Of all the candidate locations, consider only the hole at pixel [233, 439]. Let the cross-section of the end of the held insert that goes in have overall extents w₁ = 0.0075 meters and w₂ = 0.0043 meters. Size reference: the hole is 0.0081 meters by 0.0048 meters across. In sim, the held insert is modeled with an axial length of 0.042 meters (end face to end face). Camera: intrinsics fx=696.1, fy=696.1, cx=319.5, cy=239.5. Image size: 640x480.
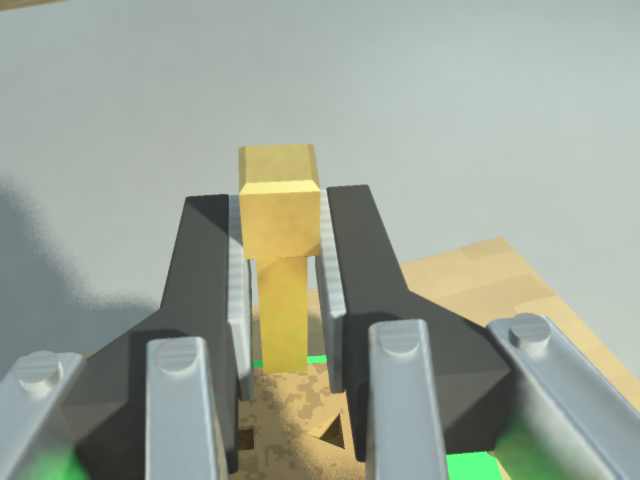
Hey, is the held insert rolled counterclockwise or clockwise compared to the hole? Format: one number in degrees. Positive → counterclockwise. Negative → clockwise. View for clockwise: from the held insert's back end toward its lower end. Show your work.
Across its lower end, its midline runs from (263, 364) to (306, 361)
Matched to the hole, that would run from (263, 364) to (306, 361)
So it's rolled about 0°
Answer: 0

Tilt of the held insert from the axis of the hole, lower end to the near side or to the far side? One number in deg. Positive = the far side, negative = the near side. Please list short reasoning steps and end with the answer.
If it were straight, the held insert would be seen about 40° from end-on
It's seen about 38° from end-on
Its back end leans 40 - 38 = 2° to the near side, so its lower end points to the far side
Answer: 2

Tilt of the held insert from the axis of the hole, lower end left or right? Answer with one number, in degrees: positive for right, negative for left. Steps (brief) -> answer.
Lower end at (284, 362)
30 mm back along its center line: (280, 232)
If it were straight, that would be at (278, 229)
The difference has a component of 1.0 px right
At about 6.87 px/mm, that's 1.0 / 6.87 = 0.1 mm
Its back end leans asin(0.1 / 30) = 0° that way
Answer: 0

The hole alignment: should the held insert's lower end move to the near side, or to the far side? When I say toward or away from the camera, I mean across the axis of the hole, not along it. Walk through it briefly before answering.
Lower end at (284, 362), hole at (233, 439)
Gap along the axis ≈ 25.5 mm
Pushed straight in, it lands at (288, 446)
Its miss has a component of 13.8 px to the near side
Scale that way ≈ 4.35 px/mm
Offset = 13.8 / 4.35 = 3.2 mm
Answer: far side

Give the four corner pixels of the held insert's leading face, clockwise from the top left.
(262, 354), (305, 351), (307, 371), (263, 373)

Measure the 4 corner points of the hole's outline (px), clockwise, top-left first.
(213, 430), (253, 427), (253, 448), (212, 451)

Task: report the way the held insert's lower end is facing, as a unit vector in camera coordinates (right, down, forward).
[-0.01, 0.75, 0.66]
